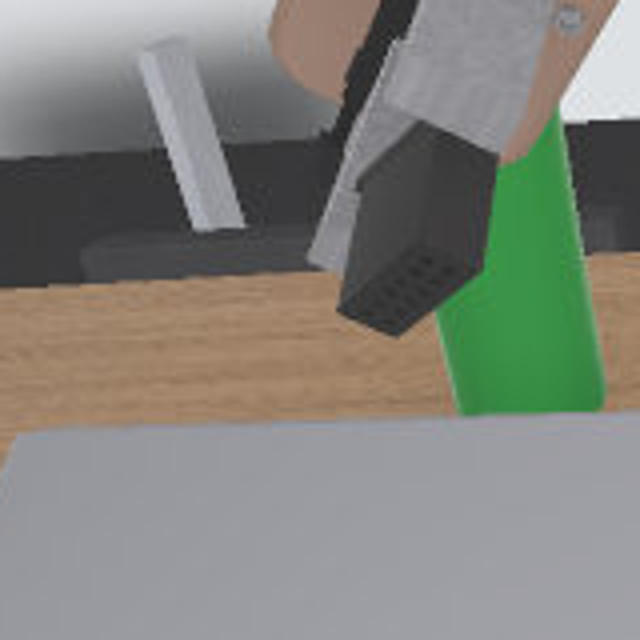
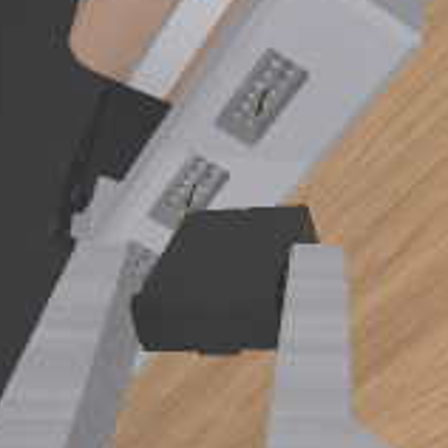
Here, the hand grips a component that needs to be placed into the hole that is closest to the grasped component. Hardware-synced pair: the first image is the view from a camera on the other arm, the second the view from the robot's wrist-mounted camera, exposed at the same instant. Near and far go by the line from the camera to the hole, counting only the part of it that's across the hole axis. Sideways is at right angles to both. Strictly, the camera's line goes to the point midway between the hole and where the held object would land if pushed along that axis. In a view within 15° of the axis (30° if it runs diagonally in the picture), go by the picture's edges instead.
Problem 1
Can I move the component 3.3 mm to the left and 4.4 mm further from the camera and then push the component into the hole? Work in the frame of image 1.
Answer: No. That move goes the wrong way. Tilt the component's tail end 2.6 deg to the right and 5.1 deg further from the camera, pivoting on its leading end. Twist it 43.4 deg anticlockwise, as seen from its tail end. Move the component 3.3 mm to the left and 4.4 mm nearer to the camera. Then push it straight in.
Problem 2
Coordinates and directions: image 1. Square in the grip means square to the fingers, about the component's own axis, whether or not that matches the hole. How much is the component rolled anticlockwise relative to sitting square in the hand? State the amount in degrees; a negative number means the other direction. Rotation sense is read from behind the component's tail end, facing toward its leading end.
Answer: 11.0
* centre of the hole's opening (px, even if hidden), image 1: [328, 462]
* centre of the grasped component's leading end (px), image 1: [408, 292]
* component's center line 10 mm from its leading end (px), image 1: [421, 218]
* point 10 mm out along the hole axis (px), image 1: [350, 376]
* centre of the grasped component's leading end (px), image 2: [252, 228]
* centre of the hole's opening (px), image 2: [260, 99]
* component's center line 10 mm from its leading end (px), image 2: [230, 276]
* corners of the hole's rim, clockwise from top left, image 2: [268, 46], [311, 73], [253, 148], [211, 124]
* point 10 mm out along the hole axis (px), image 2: [246, 137]
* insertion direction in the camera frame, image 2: [0.09, -0.63, 0.77]
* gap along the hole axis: 25.5 mm
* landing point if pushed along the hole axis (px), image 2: [286, 122]
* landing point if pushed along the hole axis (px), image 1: [360, 494]
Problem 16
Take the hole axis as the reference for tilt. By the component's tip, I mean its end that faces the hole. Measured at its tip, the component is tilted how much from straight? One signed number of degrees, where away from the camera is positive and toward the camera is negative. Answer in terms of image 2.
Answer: +1.6°
